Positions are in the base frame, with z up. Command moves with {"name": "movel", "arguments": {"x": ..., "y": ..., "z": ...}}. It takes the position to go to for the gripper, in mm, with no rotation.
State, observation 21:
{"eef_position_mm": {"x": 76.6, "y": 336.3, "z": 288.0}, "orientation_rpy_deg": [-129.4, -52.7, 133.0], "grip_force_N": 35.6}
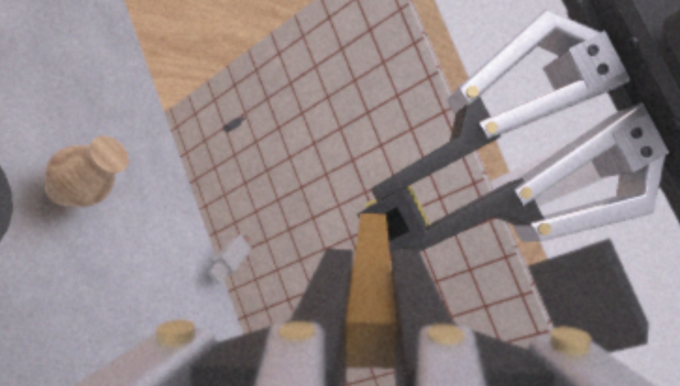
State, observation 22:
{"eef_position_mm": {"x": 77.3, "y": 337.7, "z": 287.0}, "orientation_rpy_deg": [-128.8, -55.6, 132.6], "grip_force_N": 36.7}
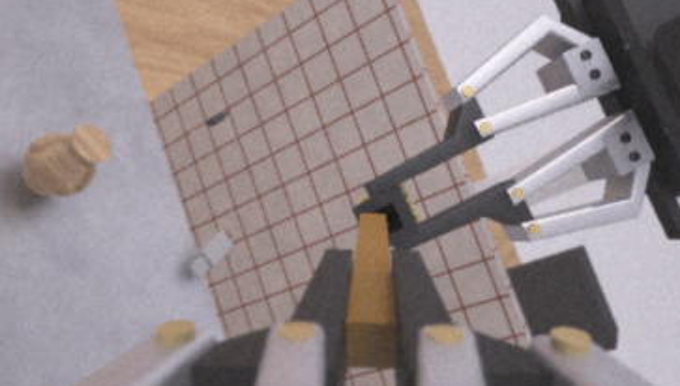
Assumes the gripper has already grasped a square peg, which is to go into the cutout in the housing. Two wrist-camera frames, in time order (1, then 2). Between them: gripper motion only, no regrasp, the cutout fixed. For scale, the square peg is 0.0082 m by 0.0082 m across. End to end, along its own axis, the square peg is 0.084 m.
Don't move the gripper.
{"name": "movel", "arguments": {"x": 77.3, "y": 337.7, "z": 287.0}}

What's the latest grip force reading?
36.7 N
